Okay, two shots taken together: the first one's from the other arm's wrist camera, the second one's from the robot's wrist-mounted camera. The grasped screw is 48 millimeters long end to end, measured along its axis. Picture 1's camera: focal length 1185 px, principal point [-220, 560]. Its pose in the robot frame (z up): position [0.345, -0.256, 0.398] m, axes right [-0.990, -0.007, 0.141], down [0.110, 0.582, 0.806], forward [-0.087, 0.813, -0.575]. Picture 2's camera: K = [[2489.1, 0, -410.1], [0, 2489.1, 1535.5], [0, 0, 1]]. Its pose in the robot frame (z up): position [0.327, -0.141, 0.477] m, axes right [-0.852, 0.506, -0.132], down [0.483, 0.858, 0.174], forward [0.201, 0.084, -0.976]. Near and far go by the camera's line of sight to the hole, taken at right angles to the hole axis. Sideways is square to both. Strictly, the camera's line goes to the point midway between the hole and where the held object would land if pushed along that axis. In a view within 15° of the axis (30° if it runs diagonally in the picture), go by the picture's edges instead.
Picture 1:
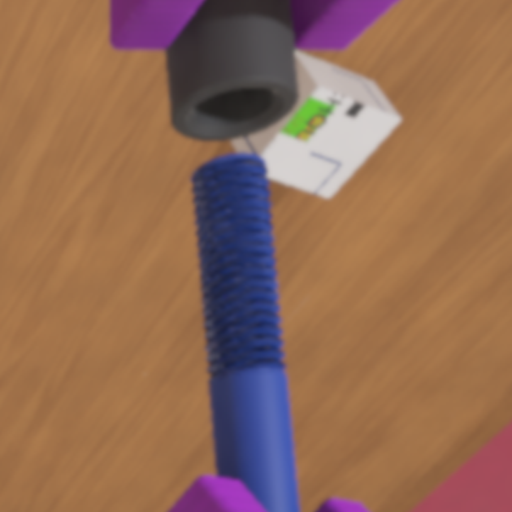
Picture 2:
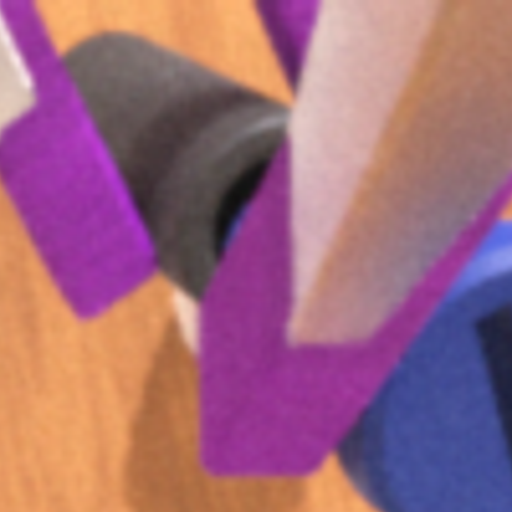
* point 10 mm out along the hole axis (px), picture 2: [315, 252]
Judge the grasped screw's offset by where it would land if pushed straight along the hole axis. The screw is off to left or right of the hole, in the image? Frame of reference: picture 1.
Left
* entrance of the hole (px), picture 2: [277, 228]
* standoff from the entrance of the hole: 7 mm
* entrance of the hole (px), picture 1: [234, 112]
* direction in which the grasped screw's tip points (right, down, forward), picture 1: [-0.02, -0.99, 0.16]
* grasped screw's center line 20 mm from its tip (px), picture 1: [244, 345]
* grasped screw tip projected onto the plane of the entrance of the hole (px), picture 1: [223, 111]
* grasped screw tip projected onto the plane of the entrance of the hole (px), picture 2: [257, 235]
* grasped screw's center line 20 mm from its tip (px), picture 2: [365, 308]
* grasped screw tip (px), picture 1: [228, 169]
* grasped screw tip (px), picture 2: [282, 252]
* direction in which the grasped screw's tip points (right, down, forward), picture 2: [-0.02, -0.59, 0.81]
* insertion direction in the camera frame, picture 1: [-0.02, -0.99, 0.16]
